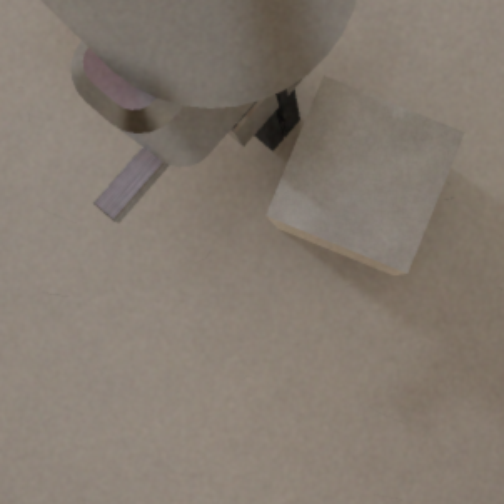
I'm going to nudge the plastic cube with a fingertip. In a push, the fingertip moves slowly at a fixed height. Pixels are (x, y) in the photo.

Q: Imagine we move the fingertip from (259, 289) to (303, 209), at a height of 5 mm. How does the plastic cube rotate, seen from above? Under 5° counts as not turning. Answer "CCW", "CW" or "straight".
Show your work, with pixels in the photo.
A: In the photo, it goes mostly up.
The center of mass is at (362, 185). Projected to the push's height, it's at (359, 192).
The push's line passes left of the center of mass.
Pushing up, left of the center of mass, turns it clockwise.
Answer: CW
